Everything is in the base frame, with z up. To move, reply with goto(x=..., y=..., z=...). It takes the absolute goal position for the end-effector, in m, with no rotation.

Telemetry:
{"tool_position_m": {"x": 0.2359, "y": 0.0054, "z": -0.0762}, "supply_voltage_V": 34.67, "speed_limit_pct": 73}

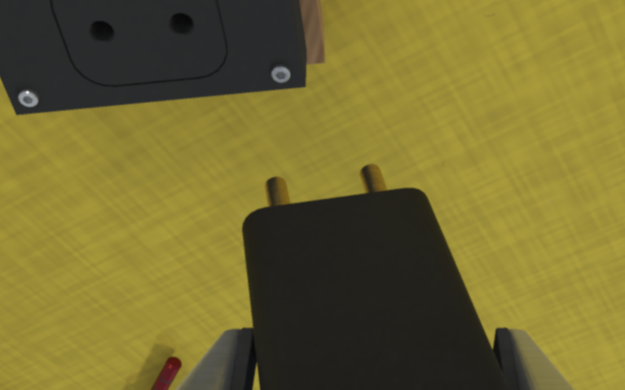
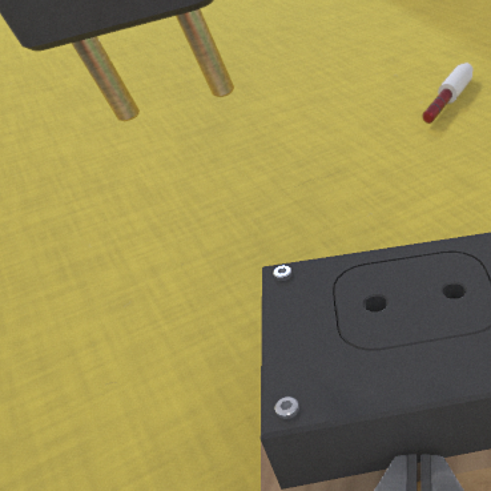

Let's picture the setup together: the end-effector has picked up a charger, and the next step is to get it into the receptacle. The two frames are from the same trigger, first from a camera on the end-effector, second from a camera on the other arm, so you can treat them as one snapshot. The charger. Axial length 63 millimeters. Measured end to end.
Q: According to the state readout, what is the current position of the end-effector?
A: {"x": 0.2359, "y": 0.0054, "z": -0.0762}
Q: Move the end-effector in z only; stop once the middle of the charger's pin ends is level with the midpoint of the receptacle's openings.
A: goto(x=0.2359, y=0.0054, z=-0.1221)
